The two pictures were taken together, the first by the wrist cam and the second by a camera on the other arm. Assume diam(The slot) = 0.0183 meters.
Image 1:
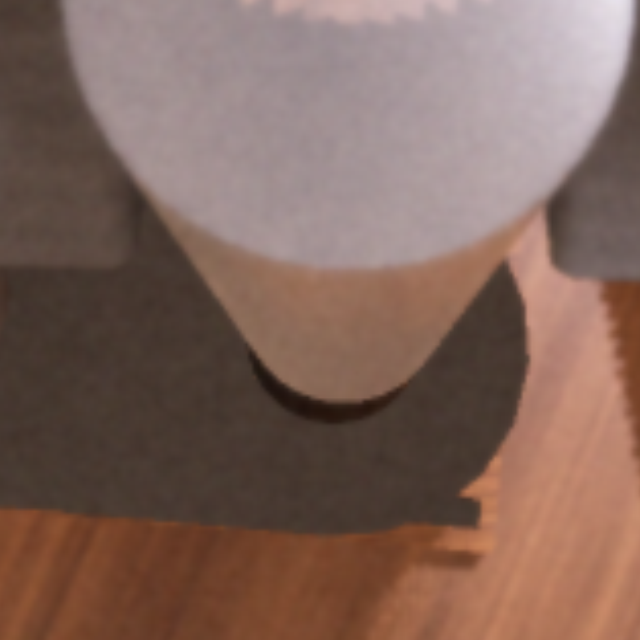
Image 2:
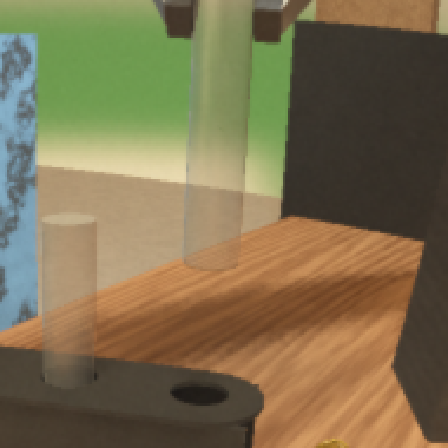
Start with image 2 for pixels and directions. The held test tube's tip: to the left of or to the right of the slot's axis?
Right

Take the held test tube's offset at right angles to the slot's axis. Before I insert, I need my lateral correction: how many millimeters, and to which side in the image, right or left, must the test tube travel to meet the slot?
0.8 mm, left

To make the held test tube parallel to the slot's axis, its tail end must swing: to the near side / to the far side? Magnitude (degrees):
0°

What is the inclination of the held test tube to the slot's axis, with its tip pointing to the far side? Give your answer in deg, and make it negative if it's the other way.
0
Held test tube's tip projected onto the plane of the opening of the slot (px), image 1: (342, 339)

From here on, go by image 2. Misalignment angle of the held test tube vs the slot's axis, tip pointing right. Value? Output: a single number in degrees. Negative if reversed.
0
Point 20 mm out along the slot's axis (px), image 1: (334, 318)
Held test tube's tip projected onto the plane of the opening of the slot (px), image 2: (202, 393)
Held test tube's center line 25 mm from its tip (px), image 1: (344, 265)
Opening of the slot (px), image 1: (334, 334)
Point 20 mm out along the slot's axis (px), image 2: (203, 332)
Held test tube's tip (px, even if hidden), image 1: (344, 301)
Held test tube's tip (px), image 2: (210, 264)
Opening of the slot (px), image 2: (199, 392)

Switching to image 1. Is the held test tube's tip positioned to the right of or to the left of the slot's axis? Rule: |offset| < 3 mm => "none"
none

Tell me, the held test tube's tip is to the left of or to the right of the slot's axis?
Right
